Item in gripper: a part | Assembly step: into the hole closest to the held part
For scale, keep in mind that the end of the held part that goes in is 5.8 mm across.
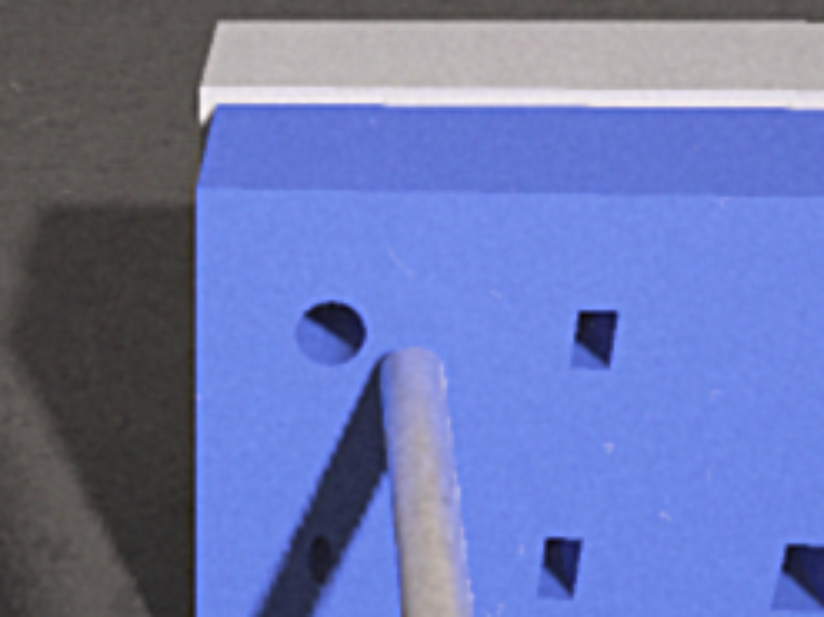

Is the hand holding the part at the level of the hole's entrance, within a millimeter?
Yes
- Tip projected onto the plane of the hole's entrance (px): (410, 361)
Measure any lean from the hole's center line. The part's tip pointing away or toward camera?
toward
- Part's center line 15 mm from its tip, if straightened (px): (419, 439)
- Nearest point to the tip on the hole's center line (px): (331, 337)
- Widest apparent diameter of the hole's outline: 71 px
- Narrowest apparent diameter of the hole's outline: 65 px
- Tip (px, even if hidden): (410, 364)
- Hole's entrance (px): (331, 333)
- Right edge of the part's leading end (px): (434, 362)
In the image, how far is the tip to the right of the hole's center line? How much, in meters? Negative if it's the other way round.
0.007
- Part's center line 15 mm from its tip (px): (423, 484)
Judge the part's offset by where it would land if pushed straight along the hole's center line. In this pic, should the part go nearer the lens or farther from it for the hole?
Nearer
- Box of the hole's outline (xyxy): [295, 301, 366, 365]
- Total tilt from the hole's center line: 19°
